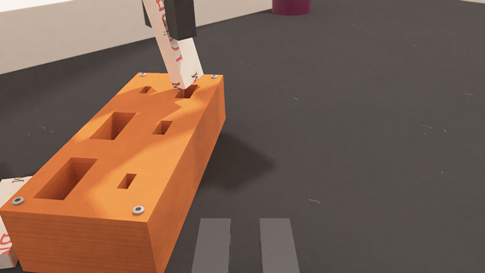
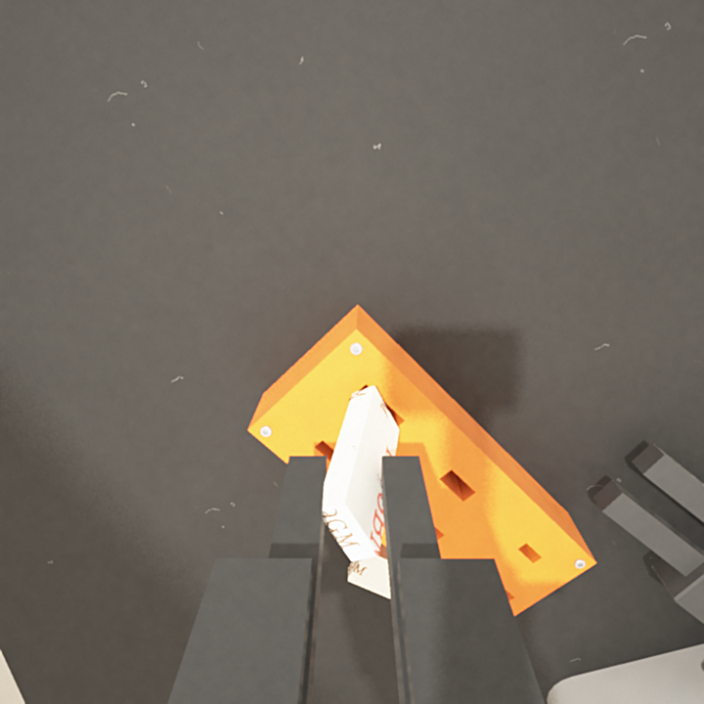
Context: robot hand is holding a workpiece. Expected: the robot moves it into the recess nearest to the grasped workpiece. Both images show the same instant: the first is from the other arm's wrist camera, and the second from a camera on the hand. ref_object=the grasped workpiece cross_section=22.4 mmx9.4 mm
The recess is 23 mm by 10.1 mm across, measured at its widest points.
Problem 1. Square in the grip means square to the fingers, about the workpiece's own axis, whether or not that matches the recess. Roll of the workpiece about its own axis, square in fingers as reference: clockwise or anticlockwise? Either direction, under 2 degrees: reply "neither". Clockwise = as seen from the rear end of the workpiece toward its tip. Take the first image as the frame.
Anticlockwise

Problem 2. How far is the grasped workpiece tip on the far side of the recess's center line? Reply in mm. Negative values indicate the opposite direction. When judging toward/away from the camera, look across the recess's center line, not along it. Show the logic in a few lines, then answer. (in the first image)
The first image: tip at x=189, y=82, recess at x=186, y=91
The second image: tip at x=376, y=410, recess at x=376, y=410
Let g be the gap along the axis, d the offset away from the first image's camera, and s the offset to the right in the first image
s ≈ 2.2 mm
In the first image it looks 5.5 mm out along the axis: 0.92 g + 0.39 d = 5.5
In the second image it looks -0.1 mm across the axis (right is positive): -0.85 d + 0.52 s = -0.1
Solving: g = 5.4 mm, d = 1.5 mm
Answer: +1.5

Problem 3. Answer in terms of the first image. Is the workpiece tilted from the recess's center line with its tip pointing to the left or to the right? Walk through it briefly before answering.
Tip at x=189, y=82
50 mm back along its center line: x=163, y=5
If it were straight, that would be at x=181, y=3
The difference has a component of 17.8 px to the left
At about 1.69 px/mm, that's 17.8 / 1.69 = 10.5 mm
Its rear end leans asin(10.5 / 50) = 12° that way, so its tip points to the right
Answer: Right

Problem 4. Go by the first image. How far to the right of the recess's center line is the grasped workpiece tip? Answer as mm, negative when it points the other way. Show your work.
Tip at x=189, y=82, recess at x=186, y=91
Gap along the axis ≈ 5.3 mm
Pushed straight in, it lands at x=190, y=90
Its miss has a component of 3.3 px to the right
Scale that way ≈ 1.53 px/mm
Offset = 3.3 / 1.53 = 2.2 mm
Answer: +2.2

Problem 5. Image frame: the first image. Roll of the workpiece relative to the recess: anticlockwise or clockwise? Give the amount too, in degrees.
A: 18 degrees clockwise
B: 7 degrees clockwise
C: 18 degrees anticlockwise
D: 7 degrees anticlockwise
A

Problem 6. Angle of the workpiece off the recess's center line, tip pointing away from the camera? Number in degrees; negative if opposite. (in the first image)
-4

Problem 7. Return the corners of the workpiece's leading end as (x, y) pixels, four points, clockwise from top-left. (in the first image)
x=175, y=89, x=192, y=76, x=202, y=75, x=185, y=89

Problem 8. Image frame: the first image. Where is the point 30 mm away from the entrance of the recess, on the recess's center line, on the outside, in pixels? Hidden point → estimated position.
x=182, y=46

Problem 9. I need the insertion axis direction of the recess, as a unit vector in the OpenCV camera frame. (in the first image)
[0.03, 0.87, 0.49]

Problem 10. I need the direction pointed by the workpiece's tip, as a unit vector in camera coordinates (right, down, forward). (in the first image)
[0.24, 0.86, 0.45]

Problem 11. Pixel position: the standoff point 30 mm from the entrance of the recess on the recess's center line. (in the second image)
x=378, y=449

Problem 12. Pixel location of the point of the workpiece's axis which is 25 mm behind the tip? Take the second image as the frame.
x=366, y=452

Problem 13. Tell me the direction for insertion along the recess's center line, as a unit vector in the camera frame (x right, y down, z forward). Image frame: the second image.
[0.02, -0.35, 0.93]

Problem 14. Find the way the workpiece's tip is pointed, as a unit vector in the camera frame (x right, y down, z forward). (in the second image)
[0.18, -0.49, 0.85]

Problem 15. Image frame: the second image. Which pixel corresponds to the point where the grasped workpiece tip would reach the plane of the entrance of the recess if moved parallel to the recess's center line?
x=376, y=404

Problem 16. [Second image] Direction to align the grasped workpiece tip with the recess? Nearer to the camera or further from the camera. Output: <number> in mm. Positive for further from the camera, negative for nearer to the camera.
+2.6

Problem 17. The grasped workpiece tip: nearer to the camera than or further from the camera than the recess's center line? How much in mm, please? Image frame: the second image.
2.6 mm nearer
